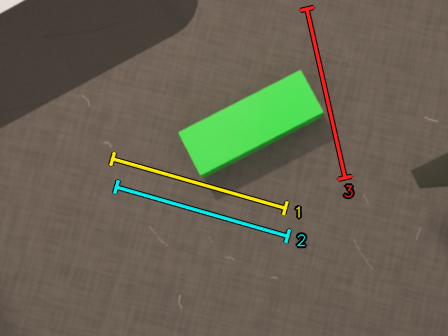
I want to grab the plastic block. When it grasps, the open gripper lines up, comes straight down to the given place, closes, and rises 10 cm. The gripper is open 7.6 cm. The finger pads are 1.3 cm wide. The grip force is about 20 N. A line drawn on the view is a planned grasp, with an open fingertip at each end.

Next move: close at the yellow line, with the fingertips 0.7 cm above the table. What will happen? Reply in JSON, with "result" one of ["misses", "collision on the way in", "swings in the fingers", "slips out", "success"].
{"result": "slips out"}
